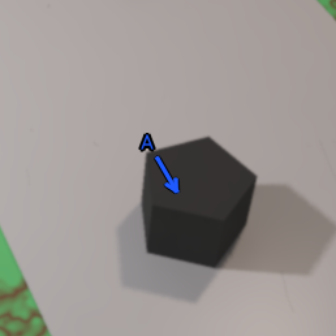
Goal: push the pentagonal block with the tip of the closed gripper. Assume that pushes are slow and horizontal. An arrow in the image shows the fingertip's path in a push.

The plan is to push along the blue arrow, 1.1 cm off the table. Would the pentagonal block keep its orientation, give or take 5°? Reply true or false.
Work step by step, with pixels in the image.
The push goes from [157, 157] to [176, 190].
In the image, it goes mostly down.
The center of mass is at [193, 201]. Projected to the push's height, it's at [191, 213].
The push's line passes through the center of mass.
Pushing down, through the center of mass, slides it with almost no turn.
Answer: true
